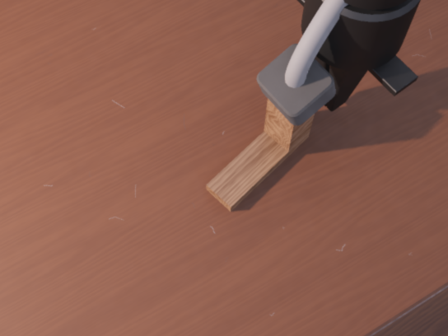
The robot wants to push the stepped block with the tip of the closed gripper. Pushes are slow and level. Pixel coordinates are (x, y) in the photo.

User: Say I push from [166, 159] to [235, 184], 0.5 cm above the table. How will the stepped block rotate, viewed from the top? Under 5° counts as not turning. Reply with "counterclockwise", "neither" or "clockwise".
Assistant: counterclockwise
